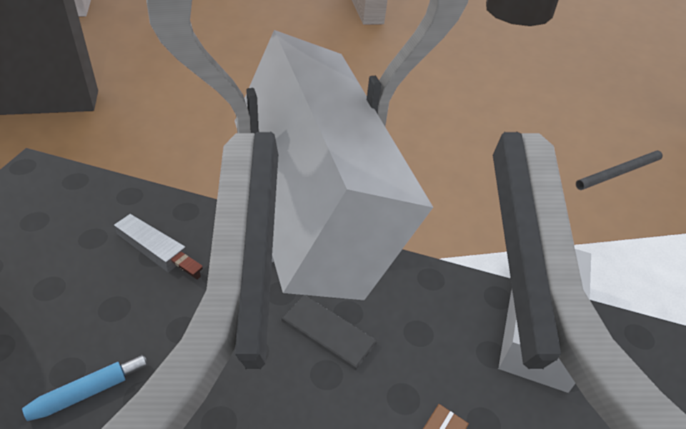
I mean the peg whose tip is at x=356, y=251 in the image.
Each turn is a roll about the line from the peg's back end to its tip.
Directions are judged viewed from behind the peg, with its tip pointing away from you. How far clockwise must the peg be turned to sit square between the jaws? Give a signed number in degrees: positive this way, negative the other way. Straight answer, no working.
24
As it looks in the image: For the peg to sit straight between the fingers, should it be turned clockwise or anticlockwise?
Anticlockwise
